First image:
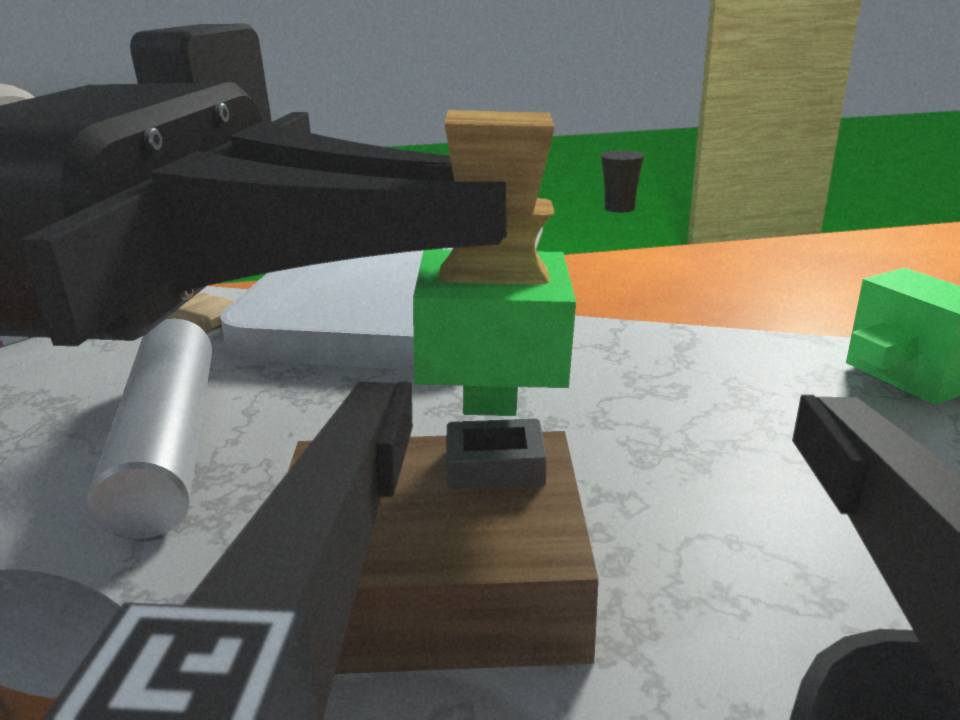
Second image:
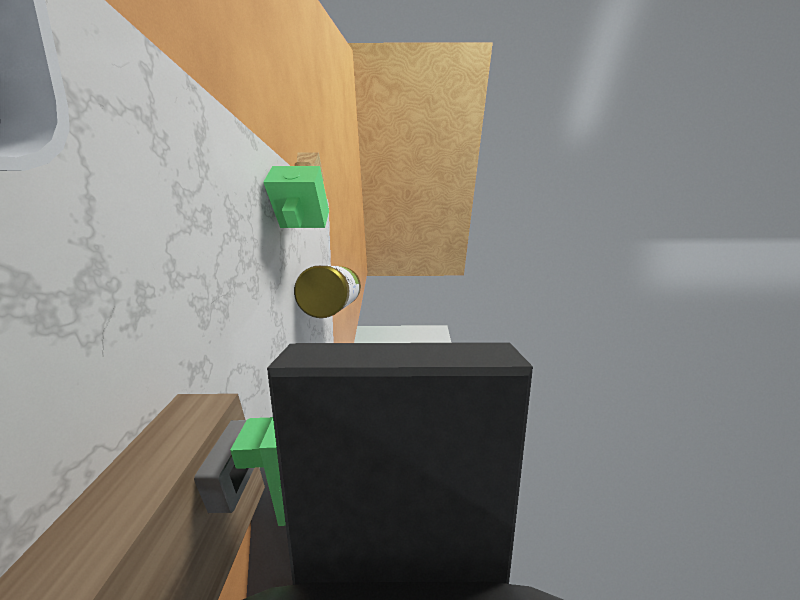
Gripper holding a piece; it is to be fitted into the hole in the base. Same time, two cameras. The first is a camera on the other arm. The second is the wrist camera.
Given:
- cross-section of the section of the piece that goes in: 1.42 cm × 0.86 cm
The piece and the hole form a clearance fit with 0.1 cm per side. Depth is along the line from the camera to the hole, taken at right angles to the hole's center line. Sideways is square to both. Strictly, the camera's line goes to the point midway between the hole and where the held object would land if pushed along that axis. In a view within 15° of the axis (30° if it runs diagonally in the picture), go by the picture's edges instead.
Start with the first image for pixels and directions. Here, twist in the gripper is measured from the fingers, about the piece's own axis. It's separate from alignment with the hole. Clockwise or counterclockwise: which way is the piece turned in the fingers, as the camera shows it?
counterclockwise

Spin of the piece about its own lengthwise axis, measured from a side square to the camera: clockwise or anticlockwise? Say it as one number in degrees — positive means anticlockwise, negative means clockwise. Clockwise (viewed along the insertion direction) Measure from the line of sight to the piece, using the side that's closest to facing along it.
1

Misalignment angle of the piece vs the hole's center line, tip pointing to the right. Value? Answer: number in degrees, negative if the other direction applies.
-3

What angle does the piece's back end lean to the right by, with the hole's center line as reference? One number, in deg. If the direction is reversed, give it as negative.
3

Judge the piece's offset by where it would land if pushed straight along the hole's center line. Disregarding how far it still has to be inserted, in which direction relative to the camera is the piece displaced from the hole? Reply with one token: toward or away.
away

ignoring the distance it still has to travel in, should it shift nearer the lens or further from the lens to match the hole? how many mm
nearer the lens, 12.0 mm

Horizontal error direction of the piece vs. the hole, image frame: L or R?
L

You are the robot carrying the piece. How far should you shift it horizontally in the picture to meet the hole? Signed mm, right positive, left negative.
+1.1 mm
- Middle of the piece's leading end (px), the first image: [489, 407]
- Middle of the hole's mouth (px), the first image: [494, 438]
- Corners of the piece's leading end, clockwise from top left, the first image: [464, 399], [514, 400], [515, 416], [464, 414]
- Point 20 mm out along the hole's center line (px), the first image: [492, 369]
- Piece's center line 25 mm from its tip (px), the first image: [492, 323]
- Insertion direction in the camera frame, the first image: [0.03, 0.89, 0.45]
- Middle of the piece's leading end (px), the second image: [241, 442]
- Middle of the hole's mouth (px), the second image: [243, 463]
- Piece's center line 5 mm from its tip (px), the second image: [255, 441]
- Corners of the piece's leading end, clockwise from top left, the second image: [247, 419], [251, 435], [235, 467], [230, 449]
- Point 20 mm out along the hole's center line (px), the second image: [296, 462]
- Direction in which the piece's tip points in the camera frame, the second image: [-1.00, 0.03, -0.06]
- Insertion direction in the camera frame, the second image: [-1.00, 0.01, -0.01]
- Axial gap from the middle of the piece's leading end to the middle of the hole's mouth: 2.3 mm
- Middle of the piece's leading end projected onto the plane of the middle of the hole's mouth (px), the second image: [235, 442]
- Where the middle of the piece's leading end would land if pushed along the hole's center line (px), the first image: [489, 415]

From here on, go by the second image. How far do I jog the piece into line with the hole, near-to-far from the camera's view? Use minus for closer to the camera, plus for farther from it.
+9.9 mm
